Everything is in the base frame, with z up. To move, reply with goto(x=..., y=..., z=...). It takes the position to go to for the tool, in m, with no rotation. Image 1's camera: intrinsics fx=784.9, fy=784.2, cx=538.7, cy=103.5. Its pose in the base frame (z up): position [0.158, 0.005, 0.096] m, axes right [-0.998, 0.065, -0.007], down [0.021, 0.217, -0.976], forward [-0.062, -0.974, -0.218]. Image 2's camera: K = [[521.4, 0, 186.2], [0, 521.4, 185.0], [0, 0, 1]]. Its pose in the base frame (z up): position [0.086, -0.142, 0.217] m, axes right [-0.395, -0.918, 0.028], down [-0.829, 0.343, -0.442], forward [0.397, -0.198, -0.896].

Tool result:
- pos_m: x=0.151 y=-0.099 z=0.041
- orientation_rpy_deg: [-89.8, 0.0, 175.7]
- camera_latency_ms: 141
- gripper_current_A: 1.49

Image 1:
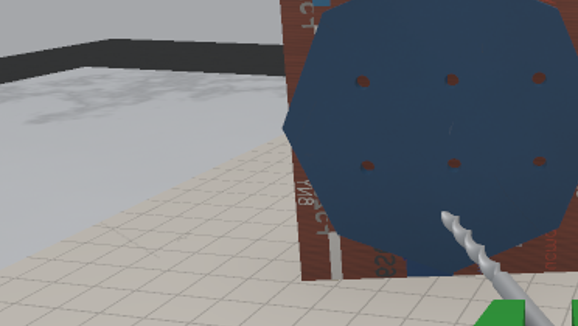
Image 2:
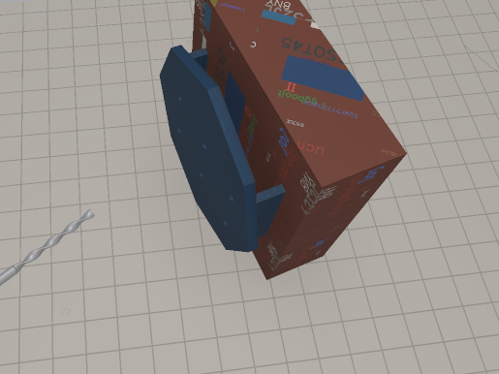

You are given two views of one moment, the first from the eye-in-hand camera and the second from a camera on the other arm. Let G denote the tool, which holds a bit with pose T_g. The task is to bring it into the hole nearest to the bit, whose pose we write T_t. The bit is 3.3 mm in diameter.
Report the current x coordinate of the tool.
0.151

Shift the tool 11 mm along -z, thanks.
goto(x=0.151, y=-0.099, z=0.030)
